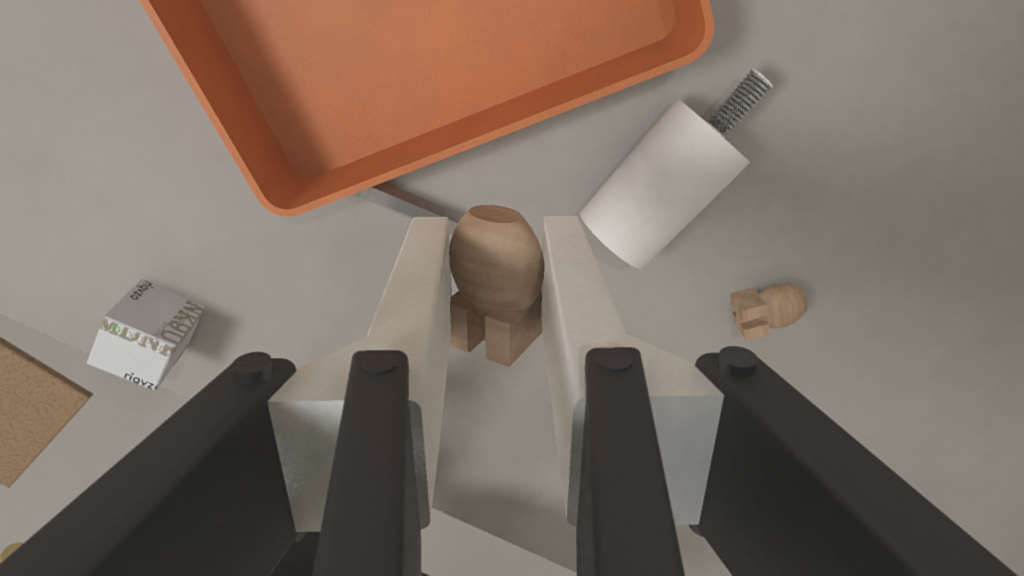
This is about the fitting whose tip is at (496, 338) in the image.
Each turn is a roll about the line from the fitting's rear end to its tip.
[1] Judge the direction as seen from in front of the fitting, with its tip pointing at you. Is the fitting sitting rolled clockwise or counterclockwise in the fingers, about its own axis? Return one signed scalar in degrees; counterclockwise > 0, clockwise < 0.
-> 32
